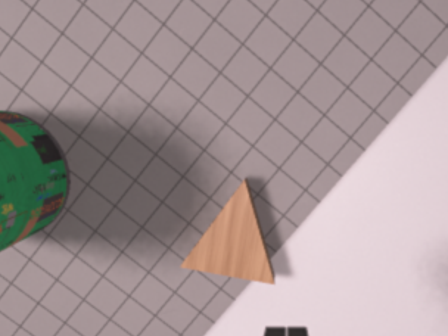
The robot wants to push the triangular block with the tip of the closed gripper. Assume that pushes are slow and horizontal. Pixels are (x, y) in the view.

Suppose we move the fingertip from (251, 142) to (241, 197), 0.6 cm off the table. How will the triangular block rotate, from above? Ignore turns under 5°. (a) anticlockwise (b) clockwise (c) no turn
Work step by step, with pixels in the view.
In the view, it goes mostly down.
The center of mass is at (234, 241).
The push's line passes through the center of mass.
Pushing down, through the center of mass, slides it with almost no turn.
Answer: c
